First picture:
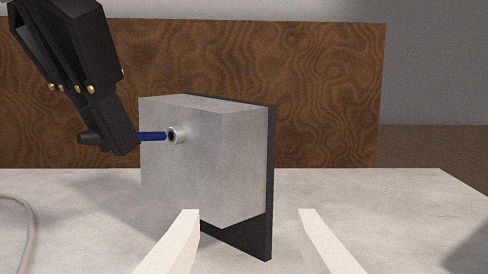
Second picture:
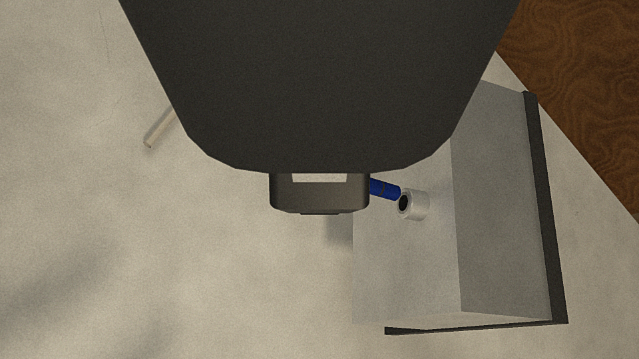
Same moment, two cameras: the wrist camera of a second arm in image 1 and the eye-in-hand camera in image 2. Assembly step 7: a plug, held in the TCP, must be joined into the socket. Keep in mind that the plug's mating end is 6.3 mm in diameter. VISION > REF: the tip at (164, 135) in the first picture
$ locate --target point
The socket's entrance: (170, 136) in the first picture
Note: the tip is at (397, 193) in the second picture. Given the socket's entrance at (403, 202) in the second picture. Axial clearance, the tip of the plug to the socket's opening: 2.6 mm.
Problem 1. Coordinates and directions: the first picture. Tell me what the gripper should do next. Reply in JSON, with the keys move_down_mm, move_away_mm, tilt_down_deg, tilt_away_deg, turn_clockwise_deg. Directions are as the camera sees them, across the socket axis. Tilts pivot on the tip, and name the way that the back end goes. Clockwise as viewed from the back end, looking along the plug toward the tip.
{"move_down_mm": 0.8, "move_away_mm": -3.3, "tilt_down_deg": 7, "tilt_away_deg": 0, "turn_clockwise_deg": 0}
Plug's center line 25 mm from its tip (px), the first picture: (132, 136)
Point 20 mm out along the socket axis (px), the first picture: (145, 140)
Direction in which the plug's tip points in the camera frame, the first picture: [0.72, -0.02, 0.69]
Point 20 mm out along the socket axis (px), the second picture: (359, 194)
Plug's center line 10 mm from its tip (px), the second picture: (377, 188)
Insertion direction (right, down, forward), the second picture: [0.90, 0.18, 0.39]
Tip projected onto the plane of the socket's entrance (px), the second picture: (402, 194)
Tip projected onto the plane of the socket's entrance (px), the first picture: (168, 135)
